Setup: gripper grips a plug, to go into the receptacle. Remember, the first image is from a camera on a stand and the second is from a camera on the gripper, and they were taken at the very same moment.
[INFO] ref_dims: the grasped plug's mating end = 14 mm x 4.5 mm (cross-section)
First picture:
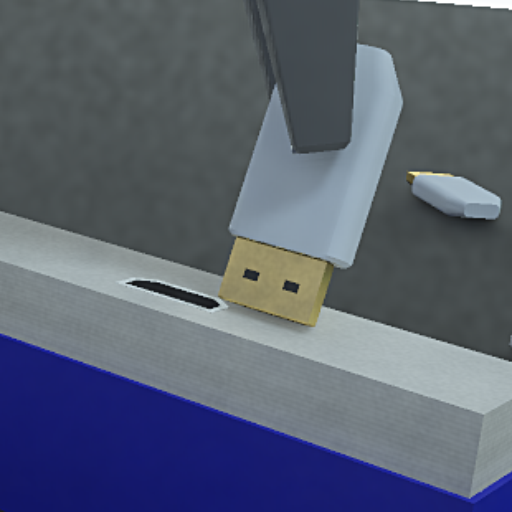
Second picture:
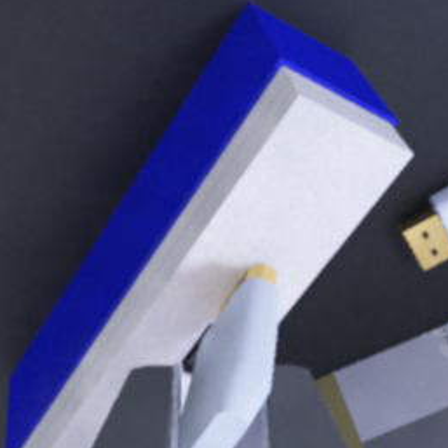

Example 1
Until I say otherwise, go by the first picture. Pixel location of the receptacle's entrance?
[175, 293]
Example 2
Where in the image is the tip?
[267, 313]
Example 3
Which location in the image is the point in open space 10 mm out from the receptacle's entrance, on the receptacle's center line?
[184, 225]
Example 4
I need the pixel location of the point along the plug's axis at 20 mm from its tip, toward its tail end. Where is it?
[312, 175]
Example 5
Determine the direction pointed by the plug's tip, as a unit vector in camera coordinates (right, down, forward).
[-0.32, 0.95, -0.08]
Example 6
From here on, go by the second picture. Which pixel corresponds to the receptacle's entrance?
[206, 346]
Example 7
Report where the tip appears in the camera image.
[245, 293]
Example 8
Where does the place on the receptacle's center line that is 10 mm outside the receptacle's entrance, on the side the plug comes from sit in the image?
[215, 387]
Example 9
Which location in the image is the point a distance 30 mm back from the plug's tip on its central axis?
[224, 399]
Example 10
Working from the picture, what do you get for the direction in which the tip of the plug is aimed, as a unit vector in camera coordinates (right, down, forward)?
[0.13, -0.38, 0.91]
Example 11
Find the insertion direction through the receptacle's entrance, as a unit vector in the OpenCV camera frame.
[-0.17, -0.55, 0.82]
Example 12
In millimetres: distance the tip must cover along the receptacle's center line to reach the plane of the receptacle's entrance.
1 mm
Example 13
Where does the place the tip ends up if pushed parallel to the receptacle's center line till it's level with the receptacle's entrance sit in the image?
[244, 289]
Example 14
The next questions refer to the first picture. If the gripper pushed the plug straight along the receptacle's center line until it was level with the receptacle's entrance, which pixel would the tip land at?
[267, 319]
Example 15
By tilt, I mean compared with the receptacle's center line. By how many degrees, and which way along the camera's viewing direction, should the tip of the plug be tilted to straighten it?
18° away from the camera
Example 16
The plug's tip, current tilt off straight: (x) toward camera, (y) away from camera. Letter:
x
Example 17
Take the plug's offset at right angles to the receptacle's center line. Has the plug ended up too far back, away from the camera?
No
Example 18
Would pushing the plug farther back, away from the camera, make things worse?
No
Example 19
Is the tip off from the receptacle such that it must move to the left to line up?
yes
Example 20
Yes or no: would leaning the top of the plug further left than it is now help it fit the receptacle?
yes
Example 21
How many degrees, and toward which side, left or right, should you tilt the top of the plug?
10 degrees, left
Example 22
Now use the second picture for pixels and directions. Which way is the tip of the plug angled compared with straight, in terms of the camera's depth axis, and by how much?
Away from the camera, 14°
